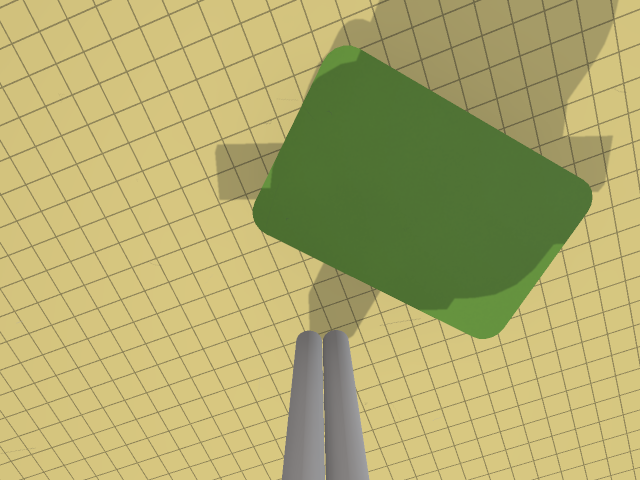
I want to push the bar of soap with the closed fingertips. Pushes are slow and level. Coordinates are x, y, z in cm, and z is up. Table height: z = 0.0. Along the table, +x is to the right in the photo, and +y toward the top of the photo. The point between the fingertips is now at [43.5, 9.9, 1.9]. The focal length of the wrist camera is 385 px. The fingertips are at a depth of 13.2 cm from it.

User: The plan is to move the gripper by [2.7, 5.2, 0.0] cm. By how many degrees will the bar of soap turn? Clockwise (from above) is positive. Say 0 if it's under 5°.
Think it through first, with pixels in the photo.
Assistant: The push goes from [322, 358] to [409, 209].
In the photo, it goes mostly up.
The center of mass is at [411, 200]. Projected to the push's height, it's at [416, 203].
The push's line passes through the center of mass.
Pushing up, through the center of mass, slides it with almost no turn.
Answer: 0
